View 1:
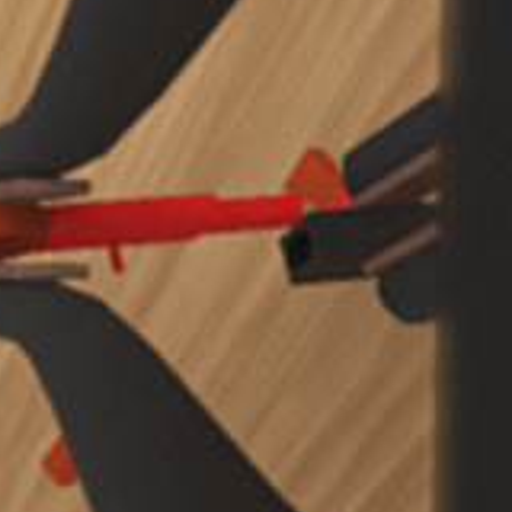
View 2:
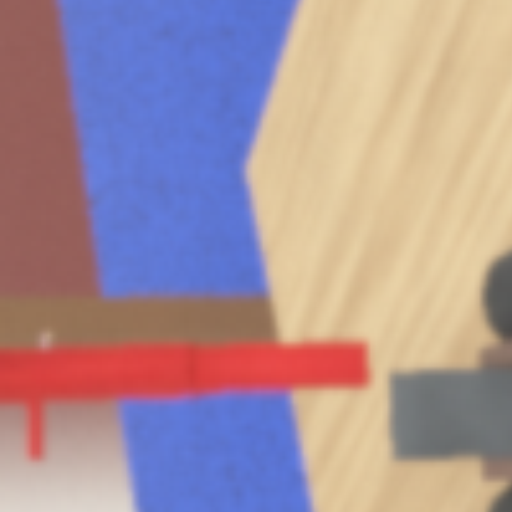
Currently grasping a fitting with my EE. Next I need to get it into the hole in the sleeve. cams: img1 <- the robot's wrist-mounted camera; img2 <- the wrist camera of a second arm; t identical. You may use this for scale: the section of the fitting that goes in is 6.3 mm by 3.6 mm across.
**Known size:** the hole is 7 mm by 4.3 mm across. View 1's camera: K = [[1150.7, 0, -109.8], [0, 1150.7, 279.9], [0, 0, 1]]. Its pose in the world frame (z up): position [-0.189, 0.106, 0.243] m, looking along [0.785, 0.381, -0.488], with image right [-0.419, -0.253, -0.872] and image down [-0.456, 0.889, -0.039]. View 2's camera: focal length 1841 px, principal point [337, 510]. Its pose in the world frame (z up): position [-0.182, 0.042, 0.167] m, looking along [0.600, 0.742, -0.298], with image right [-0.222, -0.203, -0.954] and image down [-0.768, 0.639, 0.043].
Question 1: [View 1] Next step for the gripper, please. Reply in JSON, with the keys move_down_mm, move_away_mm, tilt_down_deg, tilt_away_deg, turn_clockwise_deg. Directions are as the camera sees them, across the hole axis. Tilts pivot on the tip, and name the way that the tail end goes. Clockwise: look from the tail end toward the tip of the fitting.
{"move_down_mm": 5.3, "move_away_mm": 2.0, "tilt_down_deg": 0, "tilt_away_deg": 4, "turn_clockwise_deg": 2}
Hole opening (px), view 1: [299, 249]
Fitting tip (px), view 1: [292, 211]
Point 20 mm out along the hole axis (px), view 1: [161, 261]
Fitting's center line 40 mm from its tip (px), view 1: [11, 231]
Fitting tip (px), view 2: [369, 363]
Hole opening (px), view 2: [392, 416]
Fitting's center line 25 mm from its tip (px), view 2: [56, 374]
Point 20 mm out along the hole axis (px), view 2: [150, 421]
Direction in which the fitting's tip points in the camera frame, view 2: [1.00, -0.03, -0.01]
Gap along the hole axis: 1.6 mm
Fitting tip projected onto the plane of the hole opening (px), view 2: [389, 363]
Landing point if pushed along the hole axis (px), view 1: [303, 210]
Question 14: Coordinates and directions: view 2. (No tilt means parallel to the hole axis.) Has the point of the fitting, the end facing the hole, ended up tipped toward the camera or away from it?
Away from it
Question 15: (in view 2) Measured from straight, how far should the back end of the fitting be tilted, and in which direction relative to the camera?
3°, away from the camera
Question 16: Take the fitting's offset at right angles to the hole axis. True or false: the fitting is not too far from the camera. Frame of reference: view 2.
True
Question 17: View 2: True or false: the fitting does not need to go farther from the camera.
False
